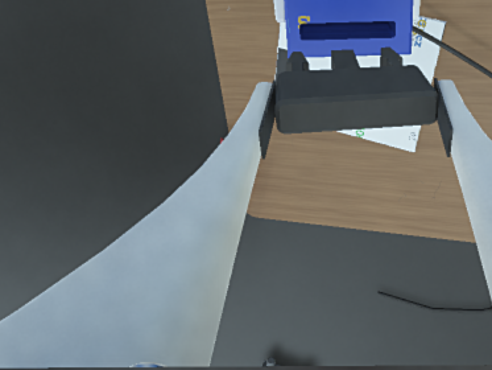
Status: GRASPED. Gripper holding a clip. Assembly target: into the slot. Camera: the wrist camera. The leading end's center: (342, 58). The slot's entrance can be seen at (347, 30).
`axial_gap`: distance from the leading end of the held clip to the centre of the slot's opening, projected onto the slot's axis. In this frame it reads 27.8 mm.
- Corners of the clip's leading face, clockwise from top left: (291, 51), (391, 46), (391, 64), (292, 70)
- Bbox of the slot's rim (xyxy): [299, 20, 395, 40]
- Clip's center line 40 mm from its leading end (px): (358, 113)
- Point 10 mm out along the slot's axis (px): (349, 38)
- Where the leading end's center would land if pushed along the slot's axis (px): (339, 33)

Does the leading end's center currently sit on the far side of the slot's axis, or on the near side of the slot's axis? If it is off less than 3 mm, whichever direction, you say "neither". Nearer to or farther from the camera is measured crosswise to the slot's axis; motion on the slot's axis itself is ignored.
neither

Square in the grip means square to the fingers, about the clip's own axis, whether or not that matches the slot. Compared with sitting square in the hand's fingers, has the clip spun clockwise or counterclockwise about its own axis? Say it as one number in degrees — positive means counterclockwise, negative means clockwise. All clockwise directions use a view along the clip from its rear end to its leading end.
0

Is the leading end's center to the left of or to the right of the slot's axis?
Left

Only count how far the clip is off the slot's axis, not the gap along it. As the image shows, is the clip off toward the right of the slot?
No

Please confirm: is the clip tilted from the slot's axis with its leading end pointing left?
Yes

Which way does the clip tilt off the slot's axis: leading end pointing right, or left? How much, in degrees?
Left, 4°
